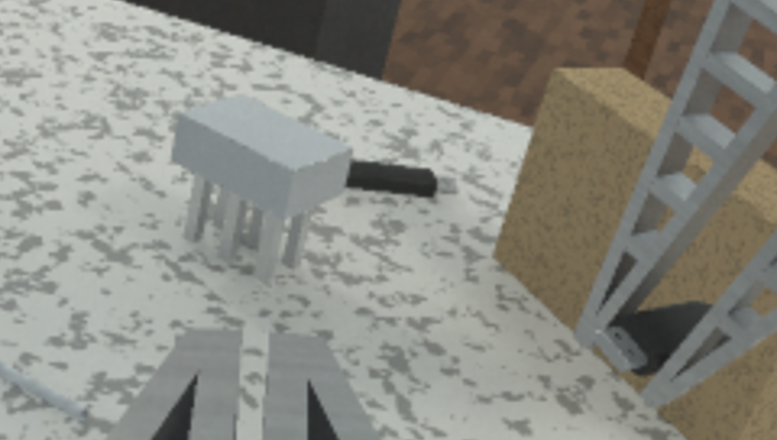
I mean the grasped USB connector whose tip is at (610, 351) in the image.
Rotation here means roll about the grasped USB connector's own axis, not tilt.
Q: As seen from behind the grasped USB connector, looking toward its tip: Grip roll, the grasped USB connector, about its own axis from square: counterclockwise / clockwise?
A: Counterclockwise
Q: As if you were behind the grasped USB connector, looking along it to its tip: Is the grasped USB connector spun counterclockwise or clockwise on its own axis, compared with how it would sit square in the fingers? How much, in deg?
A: Counterclockwise, 7°
